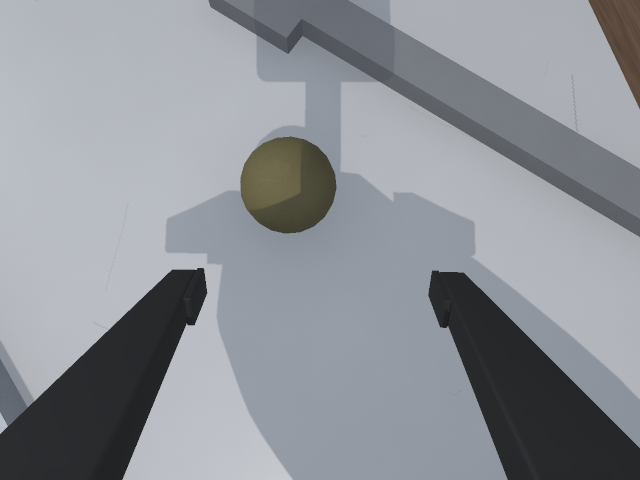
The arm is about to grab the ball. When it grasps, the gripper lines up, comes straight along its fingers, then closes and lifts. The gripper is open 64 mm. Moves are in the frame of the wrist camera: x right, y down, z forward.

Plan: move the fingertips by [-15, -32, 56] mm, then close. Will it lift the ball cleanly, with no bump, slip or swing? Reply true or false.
true

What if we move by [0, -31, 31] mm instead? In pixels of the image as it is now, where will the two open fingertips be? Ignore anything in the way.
[228, 184] and [407, 186]

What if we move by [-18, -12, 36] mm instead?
[182, 239] and [356, 241]

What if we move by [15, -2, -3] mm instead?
[256, 273] and [485, 275]

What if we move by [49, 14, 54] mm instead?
[360, 301] and [516, 303]

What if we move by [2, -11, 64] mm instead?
[250, 242] and [397, 243]

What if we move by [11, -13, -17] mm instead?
[232, 235] and [490, 238]

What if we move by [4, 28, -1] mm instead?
[221, 380] and [446, 382]

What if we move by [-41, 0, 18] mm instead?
[93, 275] and [289, 277]
